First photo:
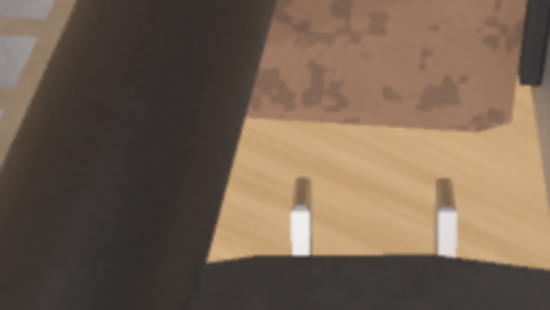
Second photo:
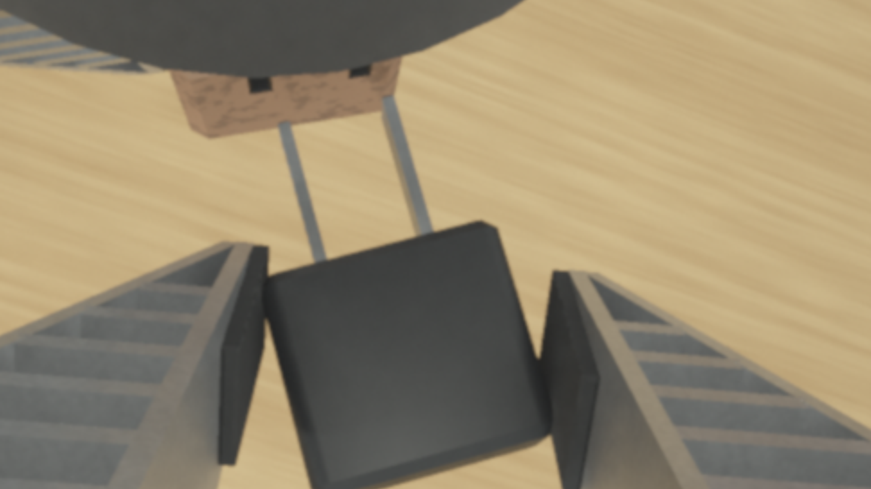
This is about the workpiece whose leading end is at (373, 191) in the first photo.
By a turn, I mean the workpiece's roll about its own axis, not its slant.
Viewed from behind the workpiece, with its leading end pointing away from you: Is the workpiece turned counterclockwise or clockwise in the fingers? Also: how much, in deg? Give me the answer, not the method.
1 degree counterclockwise
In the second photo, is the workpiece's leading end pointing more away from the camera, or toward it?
Away
